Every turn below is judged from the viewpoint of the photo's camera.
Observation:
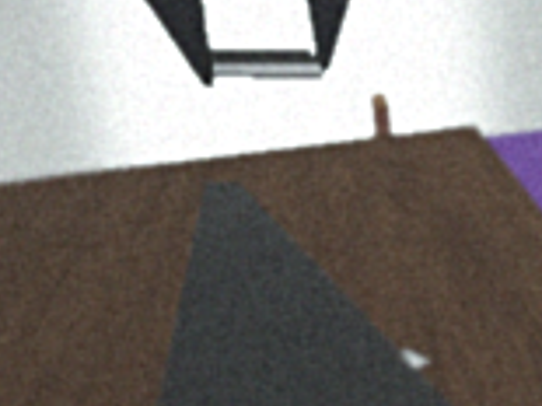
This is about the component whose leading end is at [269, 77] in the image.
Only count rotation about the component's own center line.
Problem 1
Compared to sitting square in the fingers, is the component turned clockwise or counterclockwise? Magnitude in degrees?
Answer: clockwise, 9°
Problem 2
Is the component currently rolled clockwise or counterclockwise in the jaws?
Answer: clockwise
